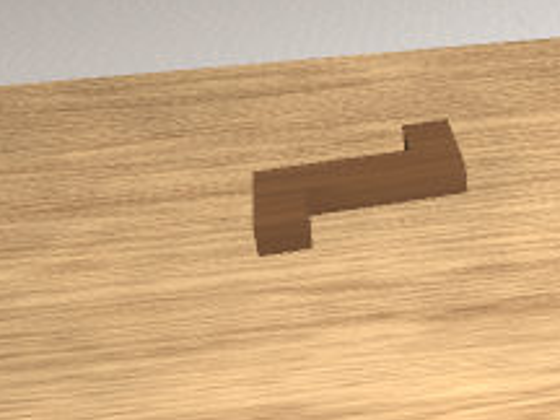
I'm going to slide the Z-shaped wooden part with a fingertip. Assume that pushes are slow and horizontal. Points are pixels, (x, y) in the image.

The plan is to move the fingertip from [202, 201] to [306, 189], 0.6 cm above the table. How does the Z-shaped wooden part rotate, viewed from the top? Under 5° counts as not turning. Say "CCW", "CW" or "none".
none
